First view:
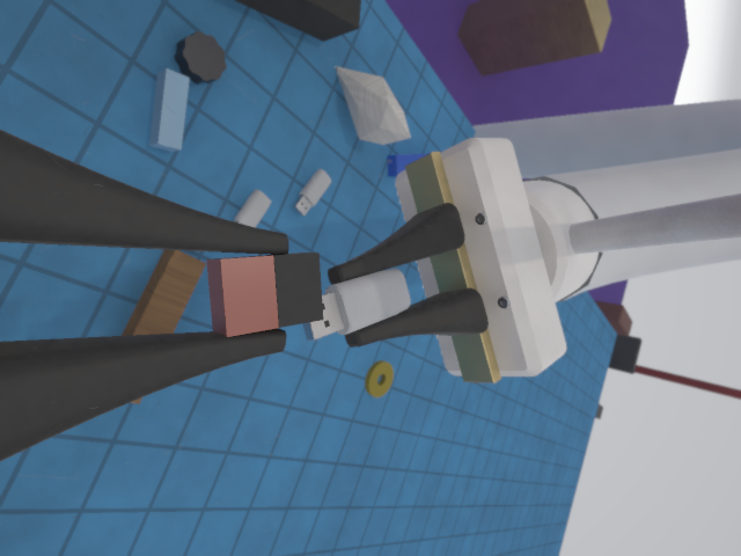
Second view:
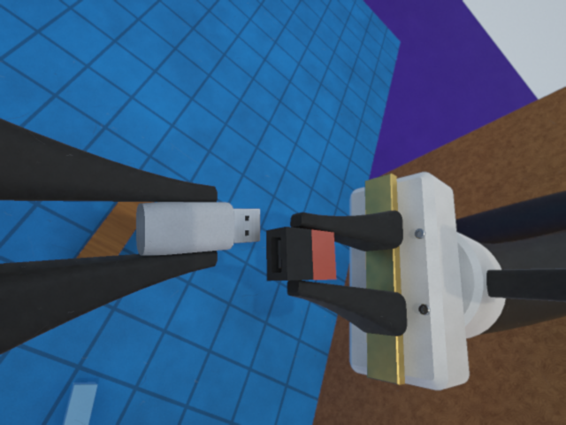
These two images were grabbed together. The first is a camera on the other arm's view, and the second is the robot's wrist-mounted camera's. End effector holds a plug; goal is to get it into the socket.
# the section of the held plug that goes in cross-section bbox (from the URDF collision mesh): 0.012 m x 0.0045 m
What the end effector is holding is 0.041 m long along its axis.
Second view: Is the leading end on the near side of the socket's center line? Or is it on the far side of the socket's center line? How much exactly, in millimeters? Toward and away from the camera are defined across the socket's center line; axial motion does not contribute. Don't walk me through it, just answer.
far side, 10.1 mm

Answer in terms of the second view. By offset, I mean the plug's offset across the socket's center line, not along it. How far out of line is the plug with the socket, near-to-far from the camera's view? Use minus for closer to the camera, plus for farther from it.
+10.1 mm

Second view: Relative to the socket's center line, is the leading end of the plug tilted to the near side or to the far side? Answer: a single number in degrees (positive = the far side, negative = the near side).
-5

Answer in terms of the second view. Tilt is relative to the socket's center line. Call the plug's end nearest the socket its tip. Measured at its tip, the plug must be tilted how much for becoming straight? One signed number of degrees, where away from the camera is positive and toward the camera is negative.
+5°

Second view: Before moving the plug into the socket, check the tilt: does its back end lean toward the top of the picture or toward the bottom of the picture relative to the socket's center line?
down

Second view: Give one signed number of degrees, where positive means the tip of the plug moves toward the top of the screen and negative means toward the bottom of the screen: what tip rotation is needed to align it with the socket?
-7

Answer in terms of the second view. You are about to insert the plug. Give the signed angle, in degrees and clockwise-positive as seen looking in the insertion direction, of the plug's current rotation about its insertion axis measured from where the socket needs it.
+11°

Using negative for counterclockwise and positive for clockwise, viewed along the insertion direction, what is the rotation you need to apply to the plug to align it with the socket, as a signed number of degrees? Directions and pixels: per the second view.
-11°

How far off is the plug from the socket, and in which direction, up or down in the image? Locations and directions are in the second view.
9.9 mm up

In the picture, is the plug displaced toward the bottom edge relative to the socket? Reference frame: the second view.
No
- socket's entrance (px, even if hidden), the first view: [311, 285]
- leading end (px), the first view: [305, 321]
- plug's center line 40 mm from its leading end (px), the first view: [396, 290]
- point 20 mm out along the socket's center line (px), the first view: [368, 278]
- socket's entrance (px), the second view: [276, 254]
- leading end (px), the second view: [256, 224]
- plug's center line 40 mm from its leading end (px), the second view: [143, 229]
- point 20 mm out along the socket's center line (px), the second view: [227, 251]
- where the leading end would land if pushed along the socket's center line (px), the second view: [260, 225]
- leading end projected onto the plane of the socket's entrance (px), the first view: [299, 322]

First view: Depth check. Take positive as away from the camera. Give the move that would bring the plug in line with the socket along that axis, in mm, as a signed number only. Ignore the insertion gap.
-10.1

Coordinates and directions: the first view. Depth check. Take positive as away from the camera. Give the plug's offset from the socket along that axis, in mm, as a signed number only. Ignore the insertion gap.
+10.1
